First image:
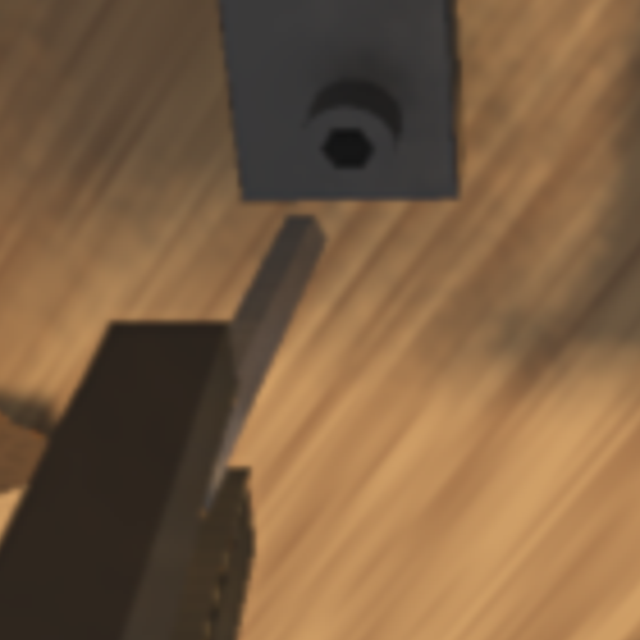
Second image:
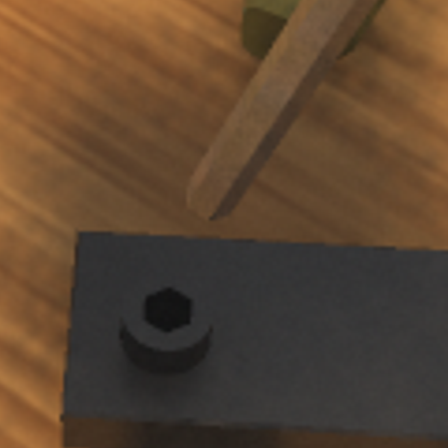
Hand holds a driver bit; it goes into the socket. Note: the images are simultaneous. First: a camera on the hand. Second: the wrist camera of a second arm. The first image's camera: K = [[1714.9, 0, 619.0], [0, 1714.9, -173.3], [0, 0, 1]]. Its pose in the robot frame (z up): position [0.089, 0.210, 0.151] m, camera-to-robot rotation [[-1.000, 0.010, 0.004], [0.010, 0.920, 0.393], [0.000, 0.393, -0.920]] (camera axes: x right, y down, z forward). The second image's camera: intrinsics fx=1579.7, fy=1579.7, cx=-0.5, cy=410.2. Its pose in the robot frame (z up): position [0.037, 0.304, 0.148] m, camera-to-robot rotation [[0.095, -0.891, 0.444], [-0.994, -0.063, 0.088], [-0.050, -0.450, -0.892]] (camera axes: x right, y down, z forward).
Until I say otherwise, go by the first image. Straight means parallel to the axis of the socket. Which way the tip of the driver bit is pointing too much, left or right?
It points too much to the right.
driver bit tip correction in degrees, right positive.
-4.1
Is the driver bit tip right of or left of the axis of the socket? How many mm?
left, 1.9 mm
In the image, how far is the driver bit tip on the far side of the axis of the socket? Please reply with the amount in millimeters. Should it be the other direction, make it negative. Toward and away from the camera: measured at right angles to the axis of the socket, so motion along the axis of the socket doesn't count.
-2.2
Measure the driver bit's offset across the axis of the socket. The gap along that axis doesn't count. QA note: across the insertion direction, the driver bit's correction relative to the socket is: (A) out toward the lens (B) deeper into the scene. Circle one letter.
B
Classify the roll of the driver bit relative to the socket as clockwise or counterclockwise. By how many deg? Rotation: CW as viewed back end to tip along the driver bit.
counterclockwise, 0.1°
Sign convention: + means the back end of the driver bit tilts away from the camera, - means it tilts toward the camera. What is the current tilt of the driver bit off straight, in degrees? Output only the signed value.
-15.5
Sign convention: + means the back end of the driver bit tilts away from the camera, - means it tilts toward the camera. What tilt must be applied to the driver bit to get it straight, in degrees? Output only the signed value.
+15.5
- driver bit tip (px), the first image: (301, 237)
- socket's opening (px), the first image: (348, 148)
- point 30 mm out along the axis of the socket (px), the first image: (292, 364)
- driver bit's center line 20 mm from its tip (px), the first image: (253, 336)
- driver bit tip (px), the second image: (207, 200)
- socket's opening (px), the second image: (167, 310)
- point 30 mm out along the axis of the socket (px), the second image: (184, 123)
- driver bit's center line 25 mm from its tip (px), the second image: (322, 24)
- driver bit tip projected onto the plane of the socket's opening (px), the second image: (196, 301)
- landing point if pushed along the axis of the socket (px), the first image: (333, 124)
